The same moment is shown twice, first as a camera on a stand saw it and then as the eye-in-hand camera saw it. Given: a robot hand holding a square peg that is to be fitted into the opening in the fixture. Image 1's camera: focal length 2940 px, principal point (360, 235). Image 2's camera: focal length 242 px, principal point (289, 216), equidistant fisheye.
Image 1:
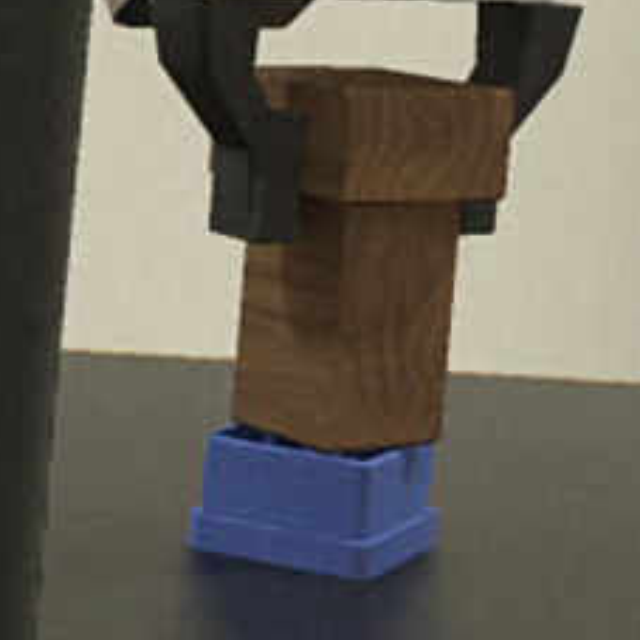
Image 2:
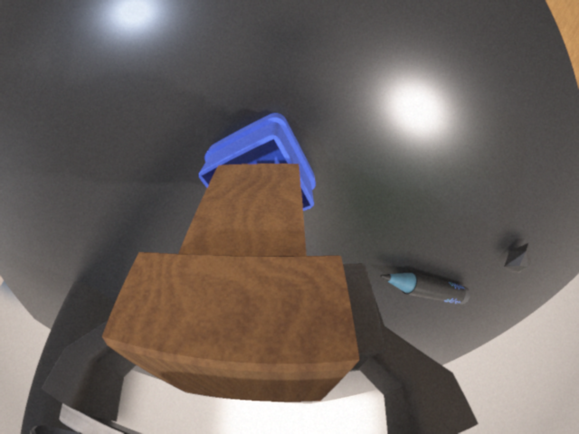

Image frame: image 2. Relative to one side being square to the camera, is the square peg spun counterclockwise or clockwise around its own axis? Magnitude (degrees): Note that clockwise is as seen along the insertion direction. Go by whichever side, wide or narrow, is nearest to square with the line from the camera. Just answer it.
counterclockwise, 11.3°
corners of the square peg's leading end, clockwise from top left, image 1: (238, 425), (343, 416), (432, 444), (327, 454)
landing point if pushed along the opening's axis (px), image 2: (260, 195)
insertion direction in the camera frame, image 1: [-0.09, 0.99, 0.15]
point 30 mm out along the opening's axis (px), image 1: (334, 286)
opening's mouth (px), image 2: (256, 190)
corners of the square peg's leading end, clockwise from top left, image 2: (222, 166), (295, 164), (294, 221), (232, 221)
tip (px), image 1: (335, 434)
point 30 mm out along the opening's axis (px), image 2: (246, 245)
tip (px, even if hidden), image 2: (260, 195)
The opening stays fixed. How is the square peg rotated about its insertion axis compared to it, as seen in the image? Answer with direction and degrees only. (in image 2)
clockwise 26.0 degrees
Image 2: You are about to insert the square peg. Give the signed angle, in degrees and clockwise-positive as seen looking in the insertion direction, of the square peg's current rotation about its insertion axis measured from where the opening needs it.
+26.0°
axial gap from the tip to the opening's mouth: 0.0 cm
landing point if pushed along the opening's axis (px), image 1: (335, 436)
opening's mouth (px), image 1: (322, 434)
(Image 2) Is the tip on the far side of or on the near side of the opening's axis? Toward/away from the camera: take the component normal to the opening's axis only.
far side
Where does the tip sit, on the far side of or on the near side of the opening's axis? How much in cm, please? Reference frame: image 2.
far side, 0.2 cm
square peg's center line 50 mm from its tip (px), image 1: (356, 186)
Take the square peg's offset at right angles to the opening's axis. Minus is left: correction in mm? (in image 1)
-3 mm
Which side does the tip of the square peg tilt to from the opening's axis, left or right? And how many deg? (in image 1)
right, 0.1°
